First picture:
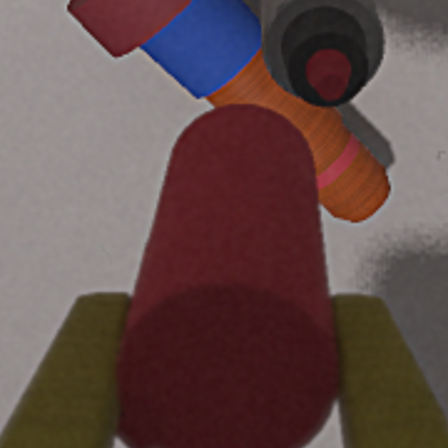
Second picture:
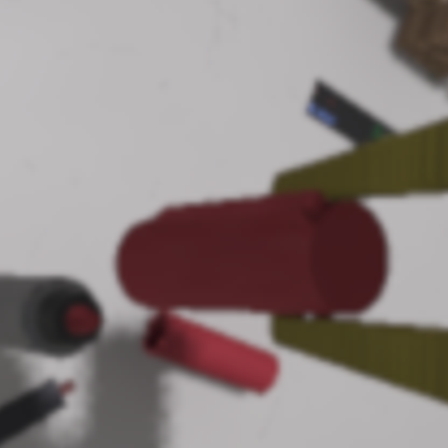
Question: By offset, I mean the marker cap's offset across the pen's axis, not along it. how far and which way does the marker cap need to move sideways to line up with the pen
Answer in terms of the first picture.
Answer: 12 mm right
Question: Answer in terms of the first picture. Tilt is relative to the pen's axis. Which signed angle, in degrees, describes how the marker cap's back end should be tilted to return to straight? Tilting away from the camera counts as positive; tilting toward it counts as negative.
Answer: +7°
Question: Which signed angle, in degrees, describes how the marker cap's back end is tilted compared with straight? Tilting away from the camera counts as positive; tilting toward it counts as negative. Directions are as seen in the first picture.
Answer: -7°
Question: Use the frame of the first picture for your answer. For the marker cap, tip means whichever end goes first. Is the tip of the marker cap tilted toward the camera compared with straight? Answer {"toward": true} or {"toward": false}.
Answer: {"toward": false}
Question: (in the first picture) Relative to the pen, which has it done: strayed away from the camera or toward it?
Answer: toward
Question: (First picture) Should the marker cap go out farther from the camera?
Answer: Yes
